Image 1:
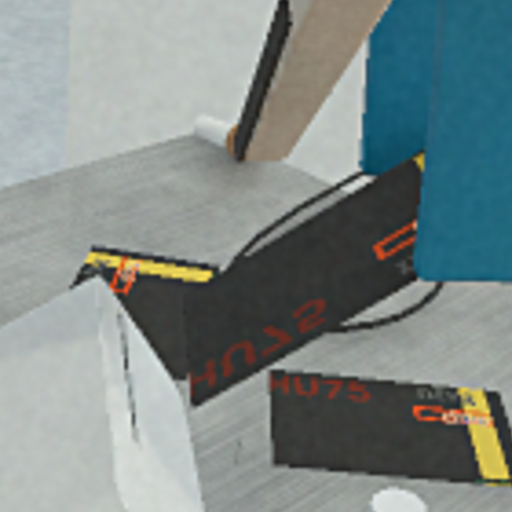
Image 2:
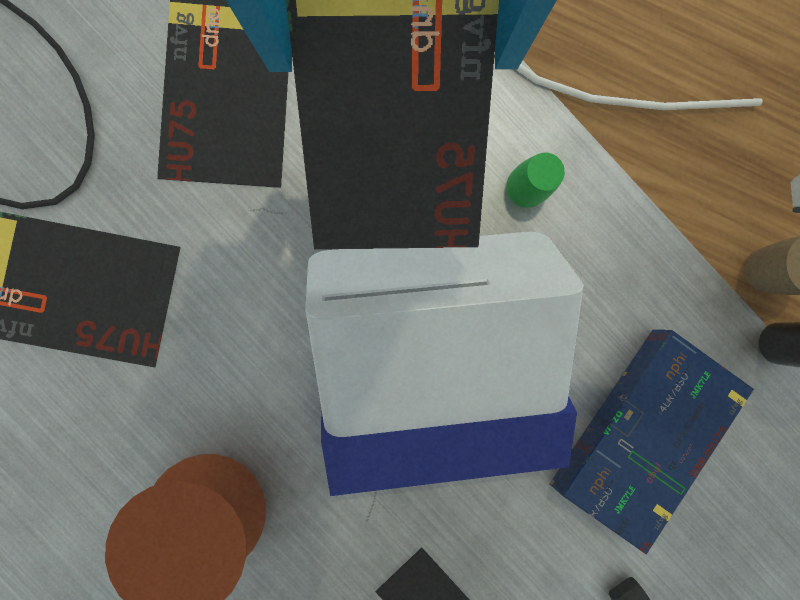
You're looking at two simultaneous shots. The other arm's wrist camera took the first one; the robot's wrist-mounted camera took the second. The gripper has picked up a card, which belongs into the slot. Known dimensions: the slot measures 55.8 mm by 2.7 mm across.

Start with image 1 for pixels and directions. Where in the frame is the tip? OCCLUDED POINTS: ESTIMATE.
(186, 347)
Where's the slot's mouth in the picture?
(129, 373)
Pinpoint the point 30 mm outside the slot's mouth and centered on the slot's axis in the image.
(239, 316)
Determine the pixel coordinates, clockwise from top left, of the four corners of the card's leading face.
(181, 297), (183, 300), (192, 406), (190, 403)
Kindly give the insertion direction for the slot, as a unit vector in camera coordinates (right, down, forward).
[-0.84, 0.45, 0.29]
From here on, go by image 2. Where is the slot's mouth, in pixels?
(406, 289)
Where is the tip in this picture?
(396, 248)
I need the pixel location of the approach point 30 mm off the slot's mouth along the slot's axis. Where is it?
(402, 207)
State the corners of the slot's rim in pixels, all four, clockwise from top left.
(323, 295), (486, 279), (488, 283), (323, 300)
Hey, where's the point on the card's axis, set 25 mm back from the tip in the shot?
(395, 177)
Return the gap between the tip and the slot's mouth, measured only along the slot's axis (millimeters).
14.8
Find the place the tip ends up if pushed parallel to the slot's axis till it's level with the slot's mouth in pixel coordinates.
(398, 286)
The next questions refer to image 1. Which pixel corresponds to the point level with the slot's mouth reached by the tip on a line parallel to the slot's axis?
(133, 374)
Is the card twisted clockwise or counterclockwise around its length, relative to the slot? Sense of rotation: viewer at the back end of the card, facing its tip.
clockwise
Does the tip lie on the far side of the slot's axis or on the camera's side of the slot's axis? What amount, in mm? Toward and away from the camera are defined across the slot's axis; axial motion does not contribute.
3.3 mm to the far side
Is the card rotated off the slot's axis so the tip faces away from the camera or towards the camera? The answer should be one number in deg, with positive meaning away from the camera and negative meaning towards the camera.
4.0
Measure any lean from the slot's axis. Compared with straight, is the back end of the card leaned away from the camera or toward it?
Toward the camera
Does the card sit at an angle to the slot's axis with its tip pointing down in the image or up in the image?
down
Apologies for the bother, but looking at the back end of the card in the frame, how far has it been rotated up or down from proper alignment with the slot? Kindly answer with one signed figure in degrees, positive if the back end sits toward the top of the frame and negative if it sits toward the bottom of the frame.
+2.9°
